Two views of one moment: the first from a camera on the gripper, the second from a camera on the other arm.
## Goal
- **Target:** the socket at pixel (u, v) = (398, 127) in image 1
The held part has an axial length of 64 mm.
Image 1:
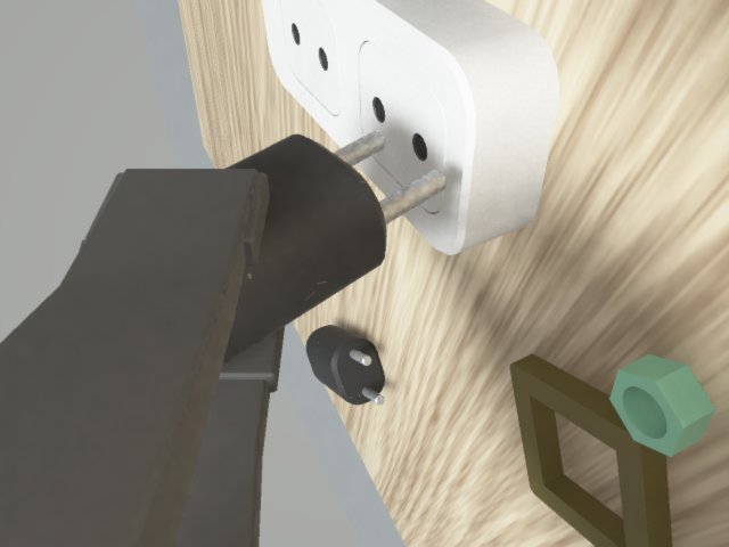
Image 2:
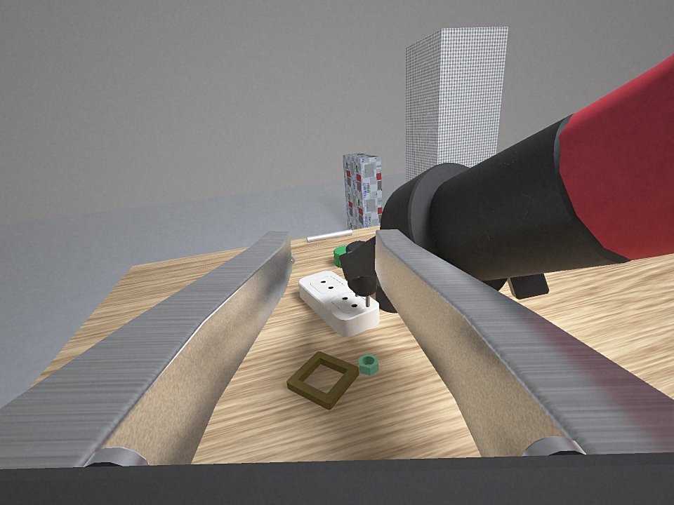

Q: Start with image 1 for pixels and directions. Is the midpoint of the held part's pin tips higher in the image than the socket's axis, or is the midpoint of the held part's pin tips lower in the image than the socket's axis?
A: Lower
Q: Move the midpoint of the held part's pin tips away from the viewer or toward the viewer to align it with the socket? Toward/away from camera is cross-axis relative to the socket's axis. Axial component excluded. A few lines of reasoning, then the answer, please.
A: Image 1: tip at [408, 158], socket at [398, 127]
Image 2: tip at [362, 300], socket at [349, 301]
Let g be the gap along the axis, d the offset away from image 1's camera, and s the offset downward in image 1
s ≈ 6.9 mm
In image 1 it looks -0.3 mm out along the axis: 0.9 g + 0.43 d - 0.01 s = -0.3
In image 2 it looks 13.1 mm across the axis (right is positive): -0.92 d - 0.4 s = 13.1
Solving: g = 8.0 mm, d = -17.2 mm
=> Away
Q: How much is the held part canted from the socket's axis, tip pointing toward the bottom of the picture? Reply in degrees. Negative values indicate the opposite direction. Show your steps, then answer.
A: Tip at [408, 158]
30 mm back along its center line: [287, 227]
If it were straight, that would be at [272, 203]
The difference has a component of 26.3 px toward the bottom of the picture
At about 5.34 px/mm, that's 26.3 / 5.34 = 4.9 mm
Its tail end leans asin(4.9 / 30) = 9° that way, so its tip points toward the top of the picture
=> -9
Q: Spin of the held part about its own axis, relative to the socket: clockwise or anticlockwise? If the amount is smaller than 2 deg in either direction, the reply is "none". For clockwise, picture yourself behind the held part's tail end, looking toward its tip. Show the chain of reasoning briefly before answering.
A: Across its tip, its midline runs from [408, 149] to [409, 166]
Matched to the socket, that would run from [408, 149] to [409, 166]
So it's rolled about 0°
=> none
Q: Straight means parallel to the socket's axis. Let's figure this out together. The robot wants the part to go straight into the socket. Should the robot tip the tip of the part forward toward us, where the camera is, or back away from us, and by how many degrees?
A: Forward toward us, 6 degrees.
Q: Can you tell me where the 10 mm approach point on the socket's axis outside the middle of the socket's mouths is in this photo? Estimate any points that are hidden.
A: [360, 139]
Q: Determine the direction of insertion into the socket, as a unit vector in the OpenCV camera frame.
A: [0.88, -0.34, 0.31]
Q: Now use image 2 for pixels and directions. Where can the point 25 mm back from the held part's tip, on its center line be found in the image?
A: [361, 281]
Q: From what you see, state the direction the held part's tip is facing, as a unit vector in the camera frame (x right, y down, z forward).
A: [0.06, 0.84, 0.54]
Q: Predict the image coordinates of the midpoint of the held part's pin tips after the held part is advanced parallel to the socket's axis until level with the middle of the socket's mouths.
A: [362, 307]
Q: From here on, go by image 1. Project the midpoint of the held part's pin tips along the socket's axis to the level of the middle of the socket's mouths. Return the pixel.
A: [441, 147]
